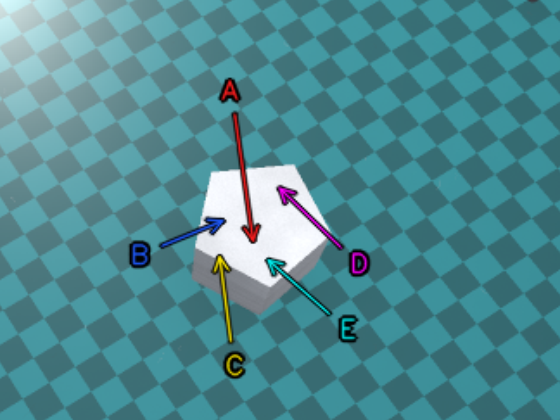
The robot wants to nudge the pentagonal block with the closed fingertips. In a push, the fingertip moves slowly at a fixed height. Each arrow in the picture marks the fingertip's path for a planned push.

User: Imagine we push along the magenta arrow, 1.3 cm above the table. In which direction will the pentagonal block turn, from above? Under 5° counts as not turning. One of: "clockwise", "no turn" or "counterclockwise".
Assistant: counterclockwise
